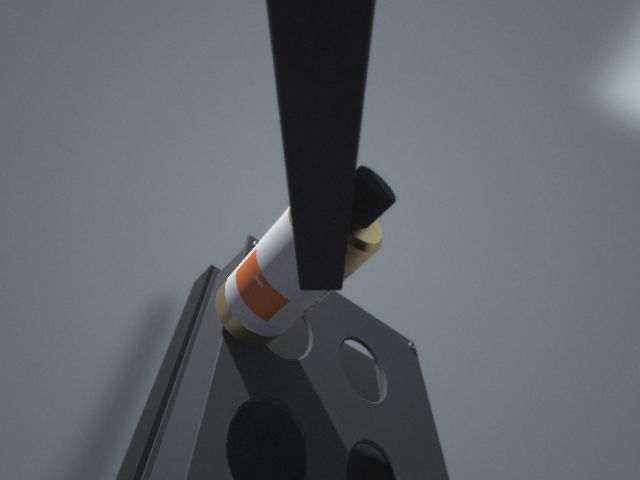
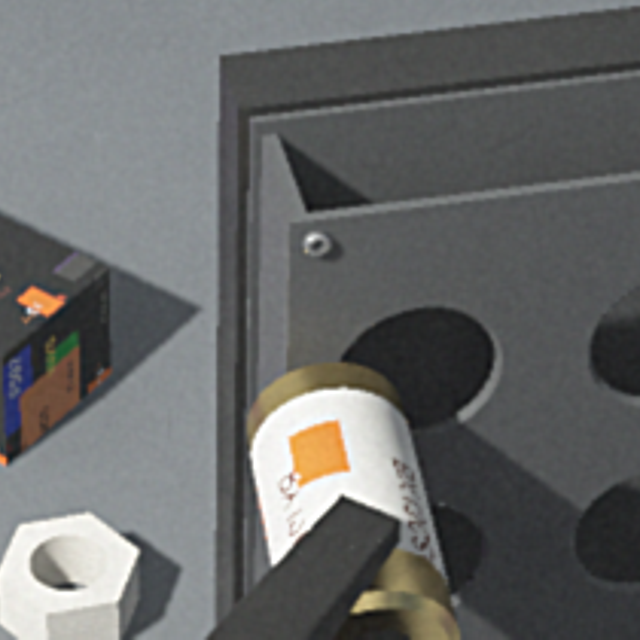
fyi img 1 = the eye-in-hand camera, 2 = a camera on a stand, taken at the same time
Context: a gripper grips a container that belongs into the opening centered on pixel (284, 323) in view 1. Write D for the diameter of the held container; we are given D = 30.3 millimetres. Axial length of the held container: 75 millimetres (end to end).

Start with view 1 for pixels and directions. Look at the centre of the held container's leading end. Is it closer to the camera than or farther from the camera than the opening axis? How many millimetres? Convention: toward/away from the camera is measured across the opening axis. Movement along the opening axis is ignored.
closer, 15.0 mm

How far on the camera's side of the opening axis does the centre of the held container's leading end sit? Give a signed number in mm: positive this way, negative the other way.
15.0

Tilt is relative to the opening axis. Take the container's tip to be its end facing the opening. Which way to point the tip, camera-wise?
Toward the camera.

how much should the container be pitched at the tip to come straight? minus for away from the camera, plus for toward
+3.6°

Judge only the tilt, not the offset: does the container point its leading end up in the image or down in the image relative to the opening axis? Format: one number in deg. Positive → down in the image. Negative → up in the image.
3.1

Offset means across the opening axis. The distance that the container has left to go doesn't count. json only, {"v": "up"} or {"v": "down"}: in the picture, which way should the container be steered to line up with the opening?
{"v": "down"}
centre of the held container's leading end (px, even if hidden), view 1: [248, 312]
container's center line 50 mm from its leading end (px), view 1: [325, 235]
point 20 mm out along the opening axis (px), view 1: [314, 299]
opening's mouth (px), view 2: [417, 374]
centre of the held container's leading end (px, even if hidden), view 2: [323, 414]
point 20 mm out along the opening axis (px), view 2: [445, 444]
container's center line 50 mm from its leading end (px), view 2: [366, 606]
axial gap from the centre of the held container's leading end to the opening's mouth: 1.2 mm
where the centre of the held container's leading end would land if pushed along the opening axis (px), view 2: [321, 409]
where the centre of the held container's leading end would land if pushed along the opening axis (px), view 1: [246, 314]
